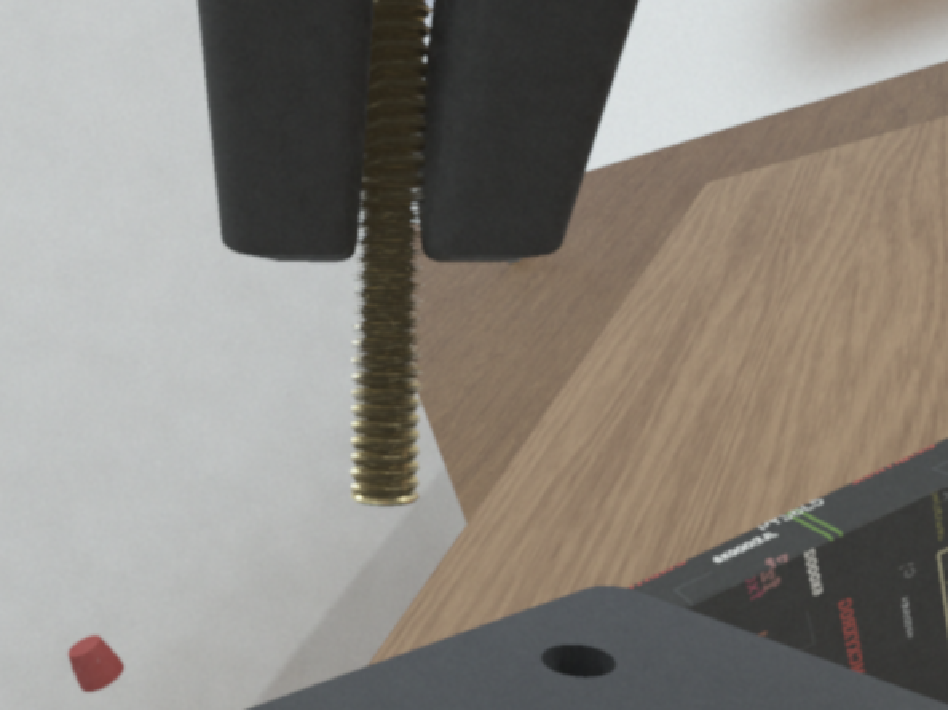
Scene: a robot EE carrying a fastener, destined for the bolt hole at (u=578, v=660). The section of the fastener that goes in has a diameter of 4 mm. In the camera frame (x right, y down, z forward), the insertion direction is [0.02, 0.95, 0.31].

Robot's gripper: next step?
Swing the fastener's tail end 4° towards the camera, pivoting on its tip. Move the fastener 11.3 mm right and 2.0 mm away from the camera. Then guide it straight in.
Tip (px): (384, 499)
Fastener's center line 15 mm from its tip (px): (388, 219)
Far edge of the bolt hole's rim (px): (575, 644)
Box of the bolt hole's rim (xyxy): [541, 644, 616, 677]
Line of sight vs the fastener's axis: 77°
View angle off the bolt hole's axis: 64°
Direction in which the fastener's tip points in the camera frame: [0.00, 0.97, 0.24]
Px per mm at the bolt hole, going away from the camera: 7.7
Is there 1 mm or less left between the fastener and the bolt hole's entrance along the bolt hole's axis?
No
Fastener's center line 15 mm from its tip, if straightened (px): (383, 218)
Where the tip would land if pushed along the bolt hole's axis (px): (385, 664)
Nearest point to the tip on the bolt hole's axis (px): (589, 494)
